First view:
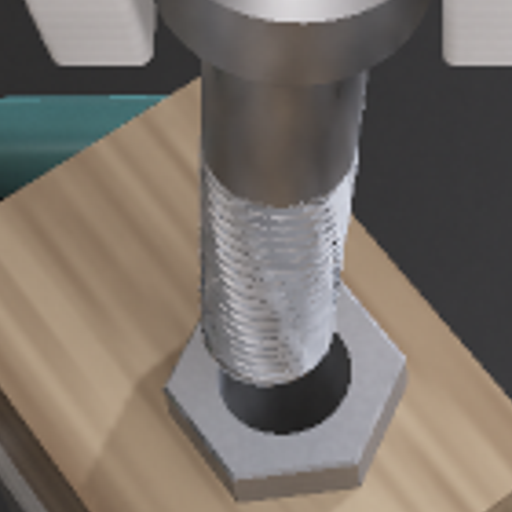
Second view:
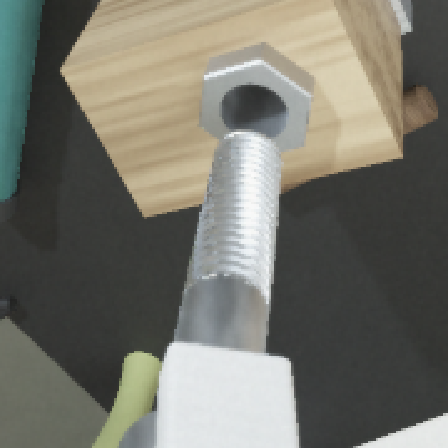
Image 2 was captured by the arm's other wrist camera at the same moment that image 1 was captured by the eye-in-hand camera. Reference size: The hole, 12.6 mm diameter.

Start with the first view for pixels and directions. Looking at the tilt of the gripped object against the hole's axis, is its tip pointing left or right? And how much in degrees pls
left, 6°
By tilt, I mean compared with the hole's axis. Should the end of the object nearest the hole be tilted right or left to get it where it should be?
right
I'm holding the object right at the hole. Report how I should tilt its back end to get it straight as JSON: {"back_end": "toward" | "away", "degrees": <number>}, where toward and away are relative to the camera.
{"back_end": "away", "degrees": 3}
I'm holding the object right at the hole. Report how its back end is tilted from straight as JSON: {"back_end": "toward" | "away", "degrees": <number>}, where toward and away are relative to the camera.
{"back_end": "toward", "degrees": 3}
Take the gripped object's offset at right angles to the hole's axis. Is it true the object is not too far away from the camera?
Yes
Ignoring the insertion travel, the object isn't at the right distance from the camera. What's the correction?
Move it farther from the camera.
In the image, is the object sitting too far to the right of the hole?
No
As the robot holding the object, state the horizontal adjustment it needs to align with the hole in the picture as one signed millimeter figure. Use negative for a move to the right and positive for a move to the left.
-0.8 mm
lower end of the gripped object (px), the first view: [266, 325]
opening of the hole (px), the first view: [284, 372]
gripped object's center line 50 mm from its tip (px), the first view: [286, 28]
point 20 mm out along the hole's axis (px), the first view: [267, 274]
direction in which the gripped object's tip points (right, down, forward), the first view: [-0.10, 0.48, 0.87]
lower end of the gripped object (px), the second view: [247, 159]
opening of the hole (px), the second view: [253, 112]
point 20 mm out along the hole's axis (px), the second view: [236, 188]
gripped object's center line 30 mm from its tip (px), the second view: [228, 285]
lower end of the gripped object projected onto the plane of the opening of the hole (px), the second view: [257, 117]
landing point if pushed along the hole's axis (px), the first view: [276, 379]
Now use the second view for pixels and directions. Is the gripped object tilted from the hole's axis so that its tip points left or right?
left
